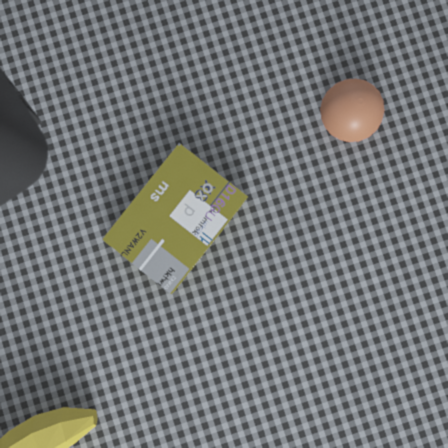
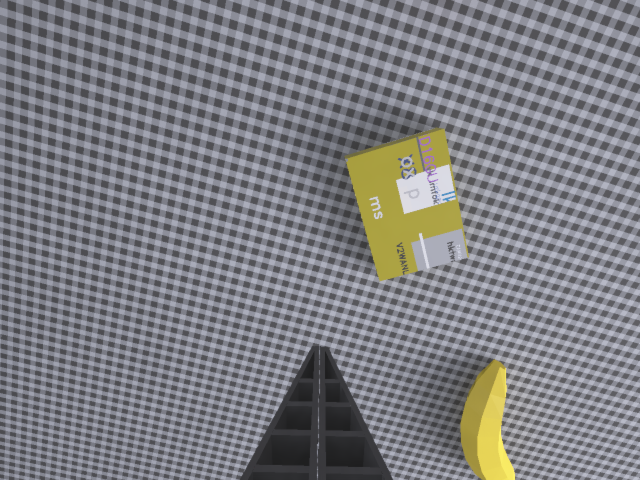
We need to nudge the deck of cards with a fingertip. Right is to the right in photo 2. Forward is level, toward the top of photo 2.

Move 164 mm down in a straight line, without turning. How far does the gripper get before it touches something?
About 153 mm
